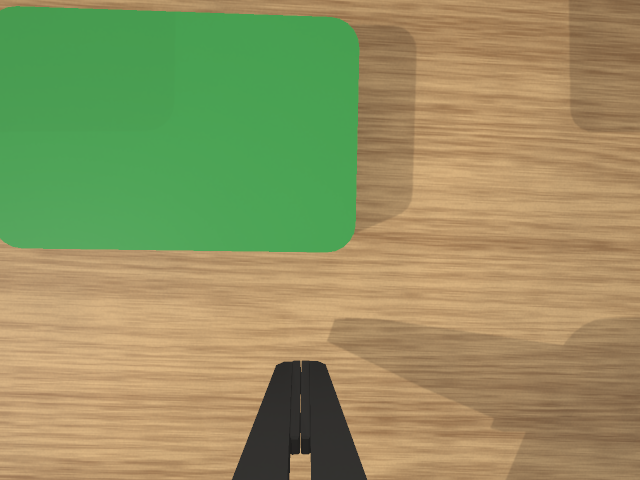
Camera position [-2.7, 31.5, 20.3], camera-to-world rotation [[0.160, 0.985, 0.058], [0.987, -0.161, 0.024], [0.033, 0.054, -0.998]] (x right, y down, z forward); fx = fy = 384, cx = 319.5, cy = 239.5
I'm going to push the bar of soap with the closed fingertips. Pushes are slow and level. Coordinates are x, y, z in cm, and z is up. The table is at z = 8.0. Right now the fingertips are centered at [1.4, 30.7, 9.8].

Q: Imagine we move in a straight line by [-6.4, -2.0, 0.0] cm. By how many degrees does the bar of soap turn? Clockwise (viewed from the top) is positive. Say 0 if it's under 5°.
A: 0

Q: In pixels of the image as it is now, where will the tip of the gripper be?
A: [185, 146]

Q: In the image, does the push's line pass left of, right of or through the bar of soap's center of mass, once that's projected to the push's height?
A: Through it

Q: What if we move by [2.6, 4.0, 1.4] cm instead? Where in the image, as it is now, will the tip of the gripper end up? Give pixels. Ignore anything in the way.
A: [478, 465]

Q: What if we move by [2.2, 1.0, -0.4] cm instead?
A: [348, 430]

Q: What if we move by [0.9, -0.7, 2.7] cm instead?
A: [274, 467]
